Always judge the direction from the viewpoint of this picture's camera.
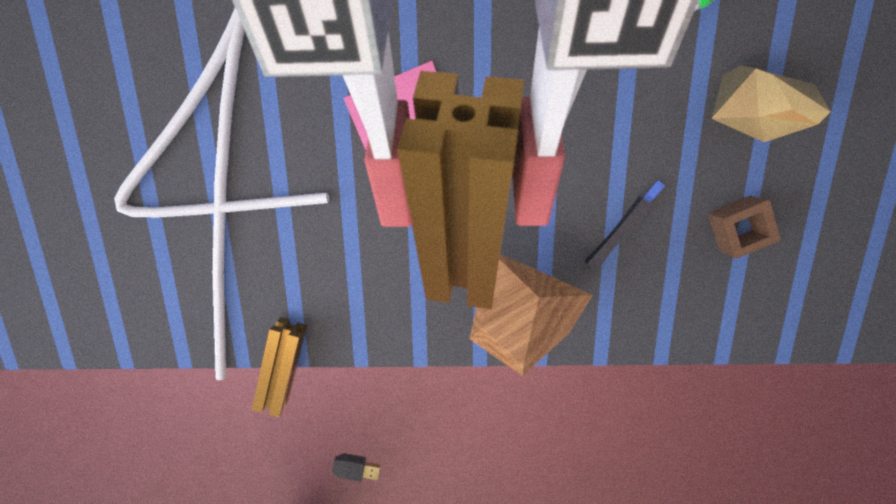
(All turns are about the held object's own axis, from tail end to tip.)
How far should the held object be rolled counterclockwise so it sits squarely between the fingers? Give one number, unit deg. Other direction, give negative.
9

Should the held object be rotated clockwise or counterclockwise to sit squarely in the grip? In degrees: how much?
9° counterclockwise
